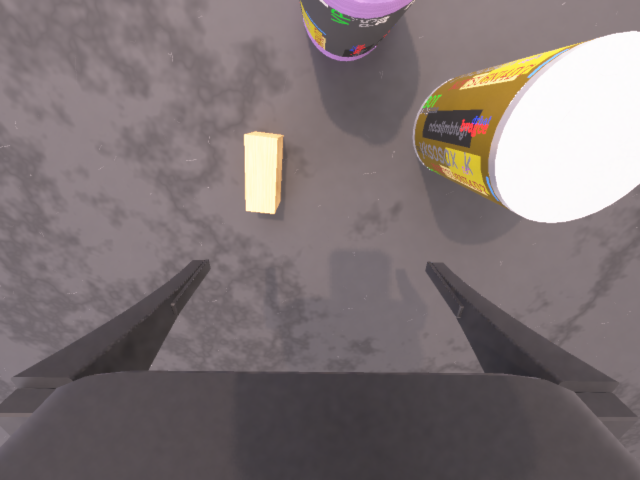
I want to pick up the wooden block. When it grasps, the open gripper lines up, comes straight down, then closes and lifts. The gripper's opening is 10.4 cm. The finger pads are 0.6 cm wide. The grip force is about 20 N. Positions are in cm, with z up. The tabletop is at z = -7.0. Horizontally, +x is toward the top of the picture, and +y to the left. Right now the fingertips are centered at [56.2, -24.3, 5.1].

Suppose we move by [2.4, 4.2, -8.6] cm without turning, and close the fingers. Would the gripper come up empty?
Yes
